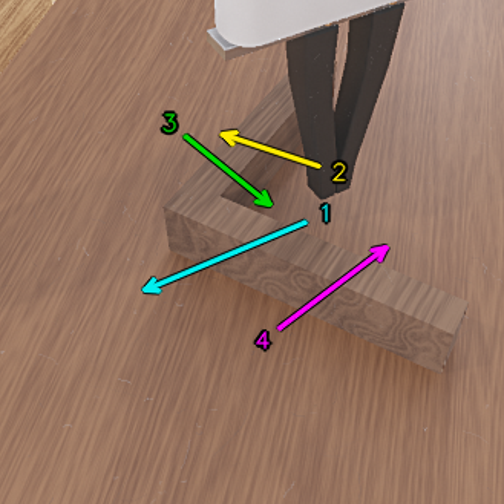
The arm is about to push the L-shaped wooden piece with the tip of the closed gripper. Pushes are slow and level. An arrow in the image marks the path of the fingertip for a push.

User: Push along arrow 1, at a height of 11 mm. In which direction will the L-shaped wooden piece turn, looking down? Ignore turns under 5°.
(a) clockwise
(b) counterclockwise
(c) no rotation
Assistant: a
